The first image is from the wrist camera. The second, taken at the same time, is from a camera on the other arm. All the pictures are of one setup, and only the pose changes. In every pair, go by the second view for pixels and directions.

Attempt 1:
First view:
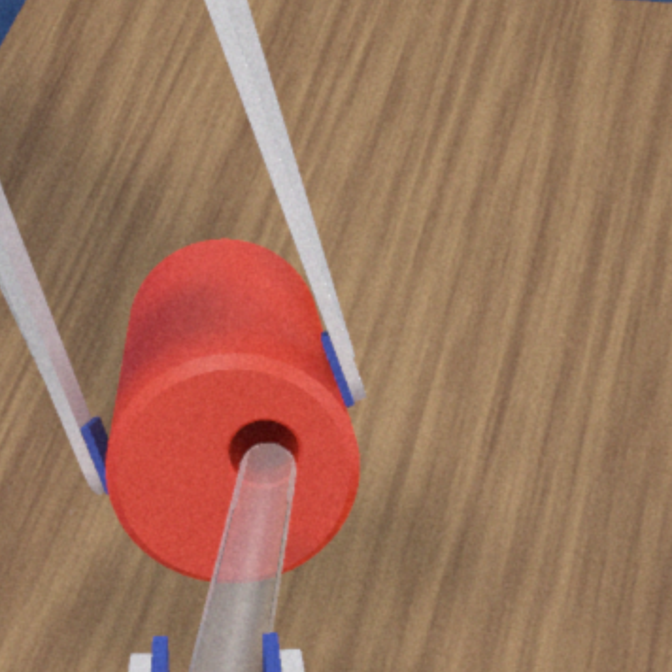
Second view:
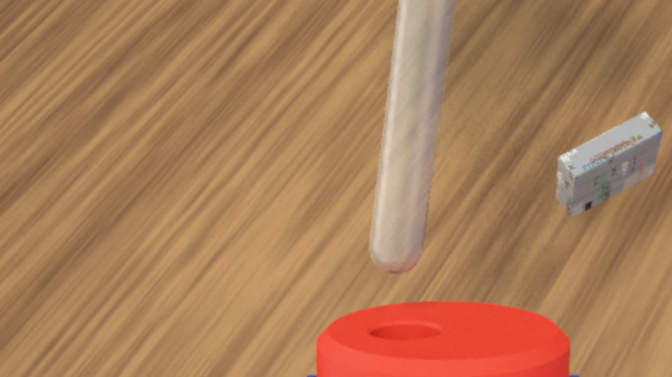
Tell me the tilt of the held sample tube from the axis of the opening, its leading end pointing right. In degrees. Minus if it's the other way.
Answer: -8

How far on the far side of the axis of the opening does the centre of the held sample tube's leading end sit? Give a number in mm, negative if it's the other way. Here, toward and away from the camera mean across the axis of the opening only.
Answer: -3.7

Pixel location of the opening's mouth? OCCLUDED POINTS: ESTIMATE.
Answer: (405, 329)

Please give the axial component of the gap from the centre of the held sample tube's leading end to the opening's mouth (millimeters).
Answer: 11.4 mm

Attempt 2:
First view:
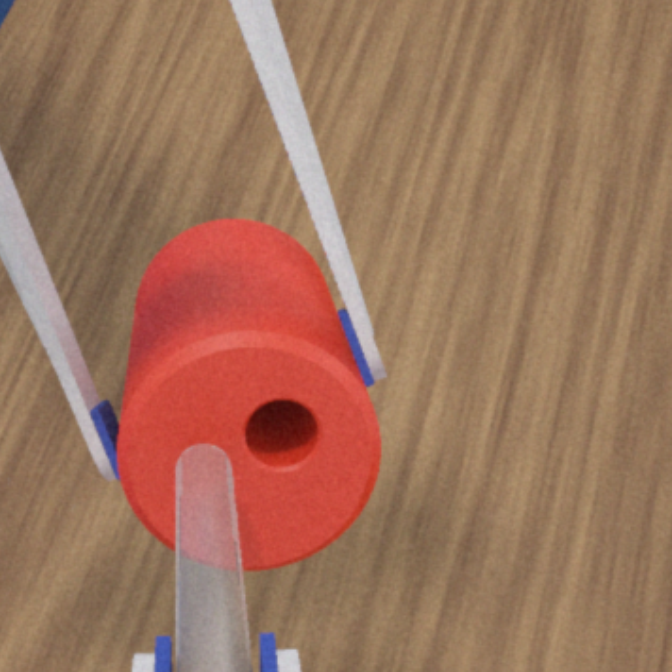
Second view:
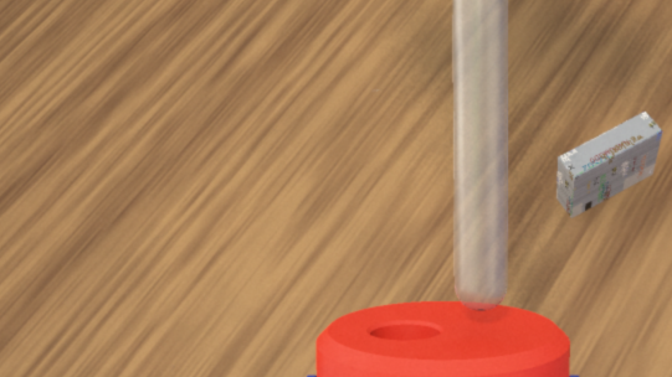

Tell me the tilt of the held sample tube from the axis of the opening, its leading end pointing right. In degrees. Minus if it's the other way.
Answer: 0

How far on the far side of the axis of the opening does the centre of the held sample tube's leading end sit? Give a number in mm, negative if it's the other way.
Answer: -2.8

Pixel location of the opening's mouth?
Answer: (405, 329)

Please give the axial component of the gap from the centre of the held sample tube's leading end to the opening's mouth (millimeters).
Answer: 4.4 mm

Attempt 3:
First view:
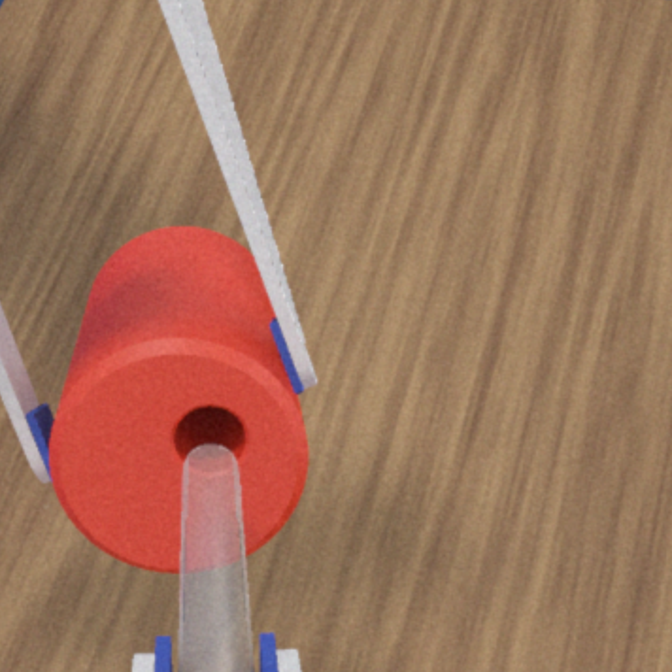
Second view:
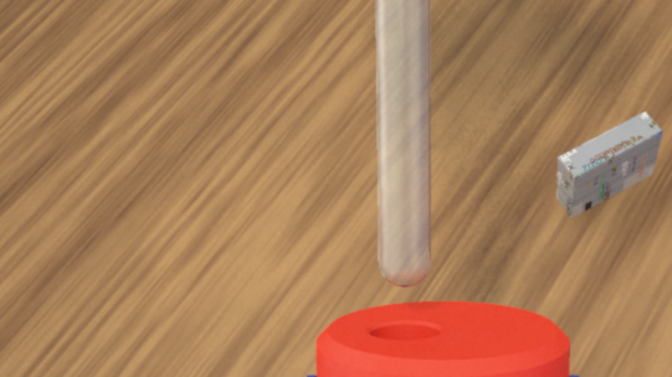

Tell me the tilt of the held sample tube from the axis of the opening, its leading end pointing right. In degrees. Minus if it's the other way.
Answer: 0

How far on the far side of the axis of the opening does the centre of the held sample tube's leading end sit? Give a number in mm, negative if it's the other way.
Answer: 0.0

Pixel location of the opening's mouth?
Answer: (405, 329)

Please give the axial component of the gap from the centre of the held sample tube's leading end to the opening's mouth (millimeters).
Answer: 8.1 mm

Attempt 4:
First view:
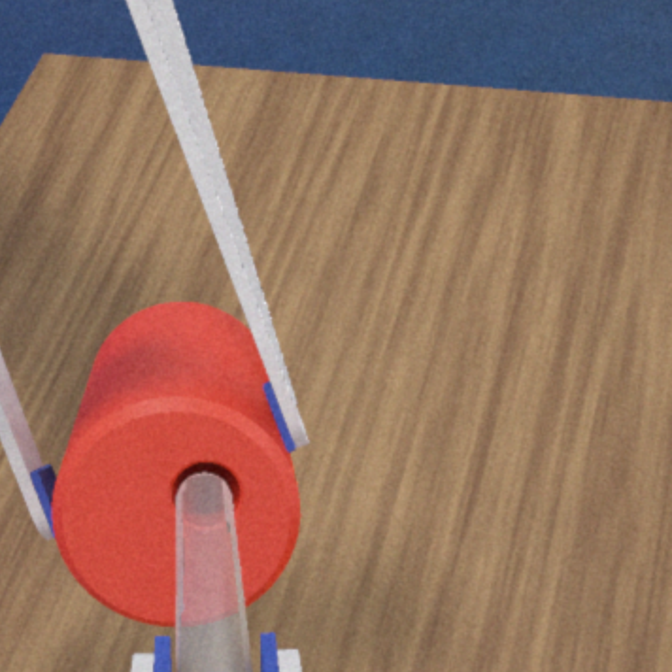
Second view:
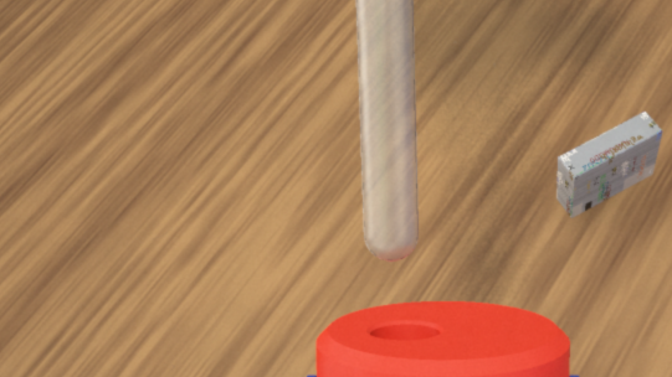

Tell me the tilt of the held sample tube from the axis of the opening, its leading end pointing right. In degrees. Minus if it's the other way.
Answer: 1

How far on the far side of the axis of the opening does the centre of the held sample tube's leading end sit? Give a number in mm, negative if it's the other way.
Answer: -6.1

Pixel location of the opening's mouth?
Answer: (405, 329)

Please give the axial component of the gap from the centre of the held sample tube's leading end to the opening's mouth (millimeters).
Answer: 14.0 mm

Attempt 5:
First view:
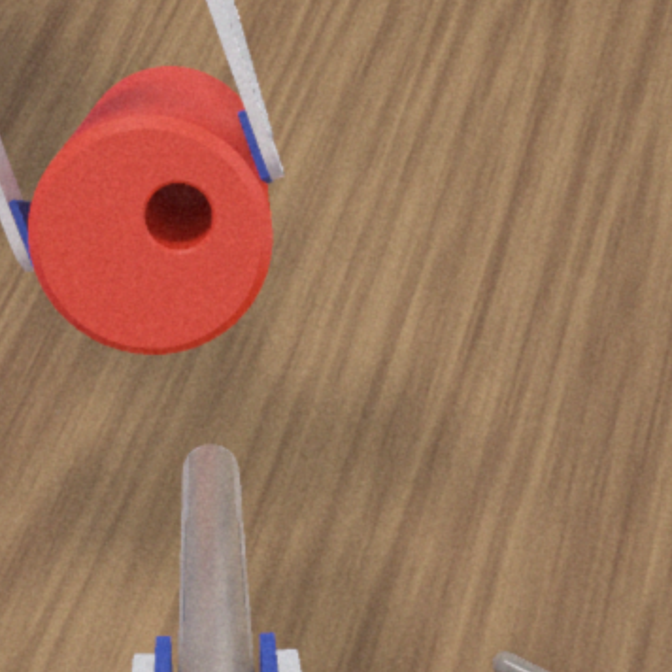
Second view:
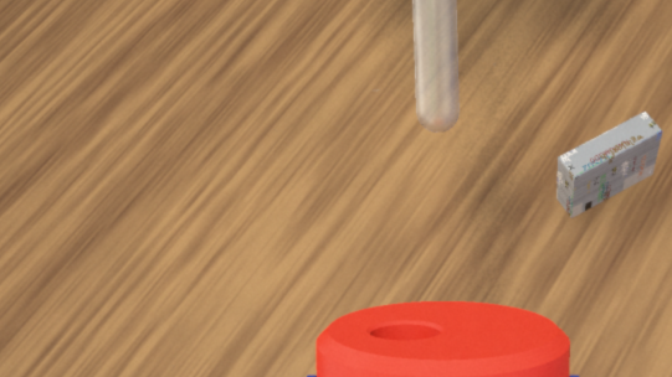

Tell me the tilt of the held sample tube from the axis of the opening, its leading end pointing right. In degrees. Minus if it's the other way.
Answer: 2

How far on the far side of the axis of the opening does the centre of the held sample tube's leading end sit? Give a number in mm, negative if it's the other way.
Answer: 33.9

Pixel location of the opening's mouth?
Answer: (405, 329)

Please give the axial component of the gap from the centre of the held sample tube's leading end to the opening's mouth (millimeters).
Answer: 35.8 mm
